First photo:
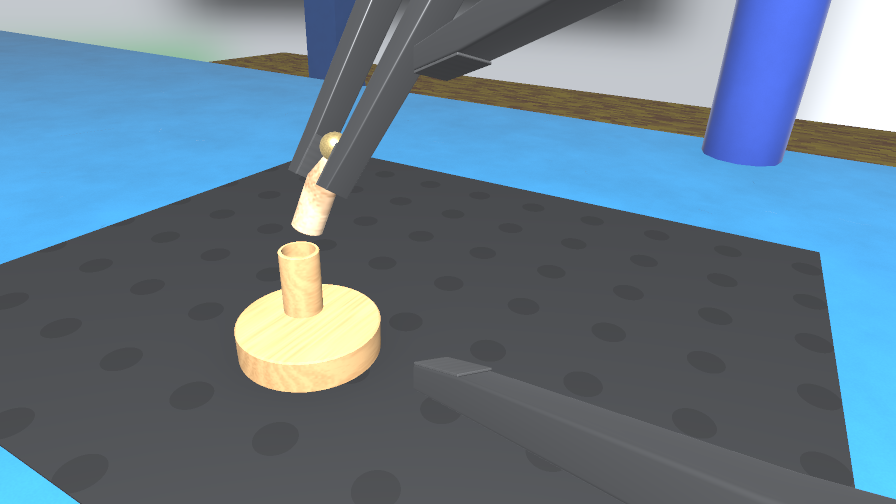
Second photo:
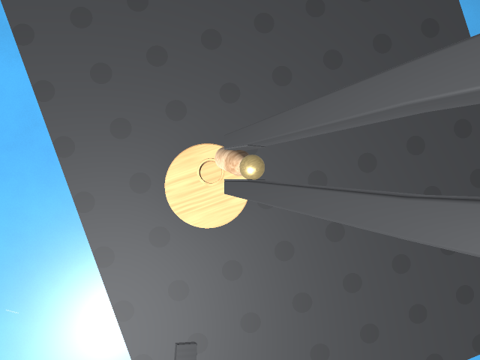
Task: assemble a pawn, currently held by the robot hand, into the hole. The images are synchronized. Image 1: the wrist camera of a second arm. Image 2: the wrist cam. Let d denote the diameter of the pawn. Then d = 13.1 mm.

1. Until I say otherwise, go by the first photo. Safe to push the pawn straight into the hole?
Not yet. Swing the pawn's tail end 20.8 deg left, pivoting on its lower end. Shift the pawn 4 mm left and 11 mm towards the camera. Then push it straight in.
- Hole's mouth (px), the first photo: (298, 249)
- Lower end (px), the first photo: (306, 228)
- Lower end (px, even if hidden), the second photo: (225, 157)
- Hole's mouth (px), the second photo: (210, 171)
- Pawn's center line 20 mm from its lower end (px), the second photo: (238, 162)
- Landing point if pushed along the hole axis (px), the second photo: (225, 158)
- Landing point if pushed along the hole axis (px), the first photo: (307, 237)
